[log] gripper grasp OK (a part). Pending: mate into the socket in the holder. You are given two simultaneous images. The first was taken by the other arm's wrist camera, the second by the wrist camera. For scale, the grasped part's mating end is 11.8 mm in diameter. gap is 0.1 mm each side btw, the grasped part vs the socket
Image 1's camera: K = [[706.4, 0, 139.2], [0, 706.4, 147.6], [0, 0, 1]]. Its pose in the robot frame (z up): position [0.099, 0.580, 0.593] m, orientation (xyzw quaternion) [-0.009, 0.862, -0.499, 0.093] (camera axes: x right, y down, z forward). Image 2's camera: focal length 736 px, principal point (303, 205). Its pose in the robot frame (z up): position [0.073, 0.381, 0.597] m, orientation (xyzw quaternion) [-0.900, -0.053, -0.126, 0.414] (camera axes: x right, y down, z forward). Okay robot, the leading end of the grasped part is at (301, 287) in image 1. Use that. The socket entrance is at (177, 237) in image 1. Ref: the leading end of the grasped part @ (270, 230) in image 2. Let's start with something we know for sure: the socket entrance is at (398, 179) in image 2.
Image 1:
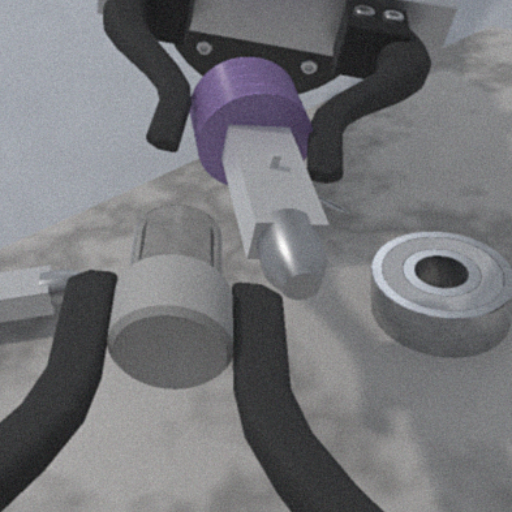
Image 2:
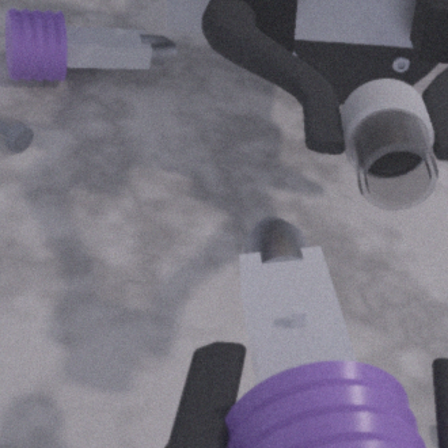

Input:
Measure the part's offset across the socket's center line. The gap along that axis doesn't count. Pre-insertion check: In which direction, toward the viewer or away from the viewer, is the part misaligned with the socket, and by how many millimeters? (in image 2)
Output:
Away from the viewer, 6.7 mm
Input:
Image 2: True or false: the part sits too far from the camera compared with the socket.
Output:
True
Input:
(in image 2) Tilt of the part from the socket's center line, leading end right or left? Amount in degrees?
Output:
8° left
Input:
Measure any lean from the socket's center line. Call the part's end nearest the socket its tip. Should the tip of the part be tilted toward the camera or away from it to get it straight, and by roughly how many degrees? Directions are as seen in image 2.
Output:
Away from the camera, 2°
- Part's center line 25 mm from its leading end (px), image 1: (272, 197)
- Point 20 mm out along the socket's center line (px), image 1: (183, 165)
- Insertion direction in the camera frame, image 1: [-0.09, 0.58, -0.81]
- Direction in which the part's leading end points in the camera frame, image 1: [0.05, 0.58, -0.81]
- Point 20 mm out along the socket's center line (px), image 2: (415, 248)
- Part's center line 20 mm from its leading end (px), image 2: (288, 304)
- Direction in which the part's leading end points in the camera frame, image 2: [-0.18, -0.59, 0.79]
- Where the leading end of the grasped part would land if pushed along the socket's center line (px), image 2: (270, 223)
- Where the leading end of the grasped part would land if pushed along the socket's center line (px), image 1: (303, 296)
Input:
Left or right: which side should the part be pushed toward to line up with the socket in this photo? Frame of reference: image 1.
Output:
left
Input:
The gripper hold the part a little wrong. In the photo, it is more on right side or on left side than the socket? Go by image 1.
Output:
Right side
